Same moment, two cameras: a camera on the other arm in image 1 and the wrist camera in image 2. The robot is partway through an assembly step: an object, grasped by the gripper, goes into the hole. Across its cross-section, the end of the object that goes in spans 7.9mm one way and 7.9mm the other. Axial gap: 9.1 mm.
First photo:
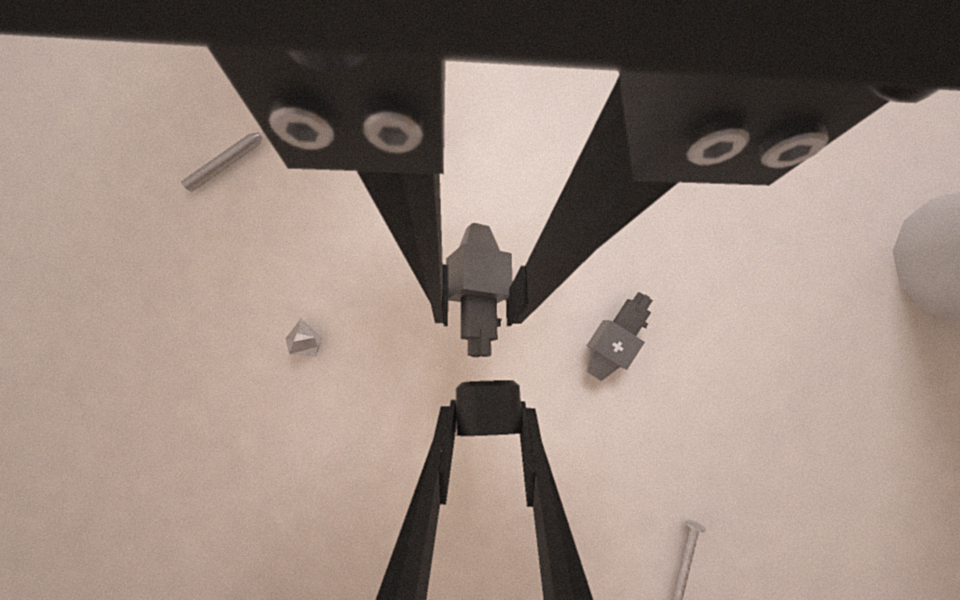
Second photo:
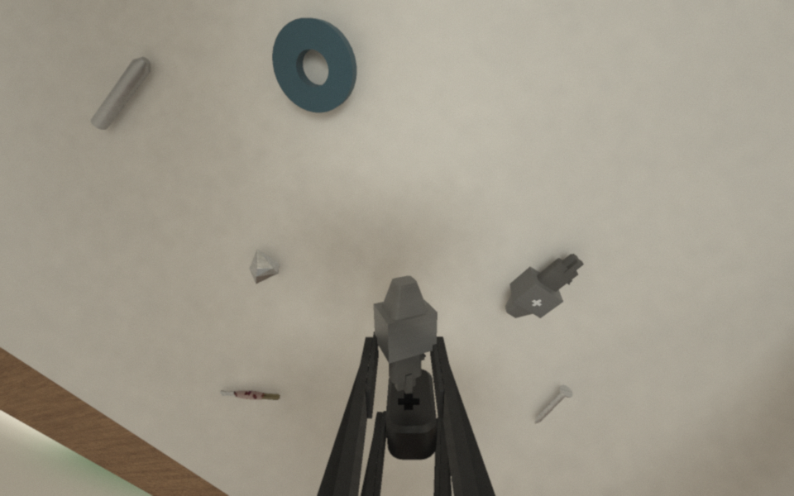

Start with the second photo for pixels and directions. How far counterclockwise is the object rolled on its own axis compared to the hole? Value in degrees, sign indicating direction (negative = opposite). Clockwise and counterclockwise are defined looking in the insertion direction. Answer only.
+24
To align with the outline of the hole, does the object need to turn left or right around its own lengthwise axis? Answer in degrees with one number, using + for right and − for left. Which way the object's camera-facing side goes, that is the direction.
-24
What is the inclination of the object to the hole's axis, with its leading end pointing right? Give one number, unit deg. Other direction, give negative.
-1
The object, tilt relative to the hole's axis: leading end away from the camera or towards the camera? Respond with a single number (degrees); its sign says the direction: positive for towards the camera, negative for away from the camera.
0
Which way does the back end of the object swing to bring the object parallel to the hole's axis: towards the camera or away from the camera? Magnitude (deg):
0°
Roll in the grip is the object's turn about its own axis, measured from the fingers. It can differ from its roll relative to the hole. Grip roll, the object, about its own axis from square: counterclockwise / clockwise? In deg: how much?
23° counterclockwise
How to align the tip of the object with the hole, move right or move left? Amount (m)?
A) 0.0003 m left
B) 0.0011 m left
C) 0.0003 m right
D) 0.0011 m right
D
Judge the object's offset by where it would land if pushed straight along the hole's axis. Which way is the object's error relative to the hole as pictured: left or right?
Left
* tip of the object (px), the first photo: (479, 356)
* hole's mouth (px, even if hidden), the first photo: (483, 383)
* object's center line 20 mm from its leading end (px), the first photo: (478, 299)
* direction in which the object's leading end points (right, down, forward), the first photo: [0.01, 0.96, -0.27]
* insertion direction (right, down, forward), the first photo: [0.04, 0.96, -0.27]
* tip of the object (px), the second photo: (405, 386)
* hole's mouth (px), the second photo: (408, 401)
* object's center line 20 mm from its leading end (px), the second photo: (404, 345)
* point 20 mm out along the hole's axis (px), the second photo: (406, 362)
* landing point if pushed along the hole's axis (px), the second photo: (406, 403)
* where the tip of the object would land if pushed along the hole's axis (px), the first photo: (480, 383)
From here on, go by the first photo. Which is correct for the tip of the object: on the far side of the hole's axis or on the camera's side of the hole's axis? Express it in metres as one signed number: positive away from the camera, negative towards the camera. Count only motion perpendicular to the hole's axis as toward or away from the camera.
-0.0014
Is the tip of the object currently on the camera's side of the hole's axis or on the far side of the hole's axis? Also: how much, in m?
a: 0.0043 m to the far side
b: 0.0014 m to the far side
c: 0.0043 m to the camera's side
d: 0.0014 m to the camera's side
d
